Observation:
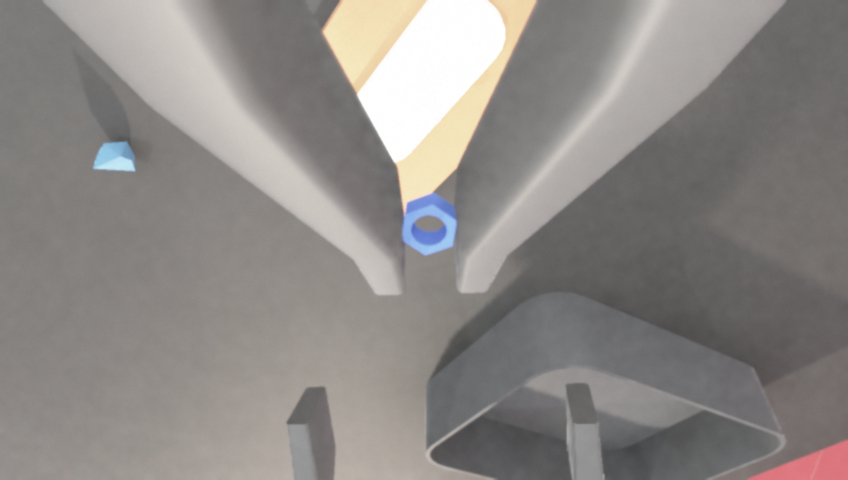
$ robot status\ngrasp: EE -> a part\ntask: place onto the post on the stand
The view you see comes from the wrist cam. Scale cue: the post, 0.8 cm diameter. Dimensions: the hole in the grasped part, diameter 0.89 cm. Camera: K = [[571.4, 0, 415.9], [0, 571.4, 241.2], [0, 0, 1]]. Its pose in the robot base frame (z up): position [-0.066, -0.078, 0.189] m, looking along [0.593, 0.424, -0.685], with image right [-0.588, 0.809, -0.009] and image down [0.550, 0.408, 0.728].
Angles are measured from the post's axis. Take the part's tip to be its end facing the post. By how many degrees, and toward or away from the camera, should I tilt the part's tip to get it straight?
15 degrees, toward the camera.

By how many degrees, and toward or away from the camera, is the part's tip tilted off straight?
15 degrees, away from the camera.

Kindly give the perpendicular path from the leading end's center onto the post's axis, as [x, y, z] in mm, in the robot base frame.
[-0.7, -0.5, 0.0]

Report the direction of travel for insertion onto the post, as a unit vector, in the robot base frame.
[0.00, 0.00, -1.00]

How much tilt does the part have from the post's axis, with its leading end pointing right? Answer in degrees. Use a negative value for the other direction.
2
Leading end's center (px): (429, 217)
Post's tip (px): (428, 116)
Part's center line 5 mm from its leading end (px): (429, 226)
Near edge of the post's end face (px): (428, 105)
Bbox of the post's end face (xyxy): [416, 105, 441, 126]
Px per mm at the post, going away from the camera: 2.7
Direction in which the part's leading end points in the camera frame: [0.05, -0.53, 0.85]
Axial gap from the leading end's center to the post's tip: 43.9 mm
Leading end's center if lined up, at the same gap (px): (429, 214)
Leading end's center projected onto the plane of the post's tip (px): (428, 118)
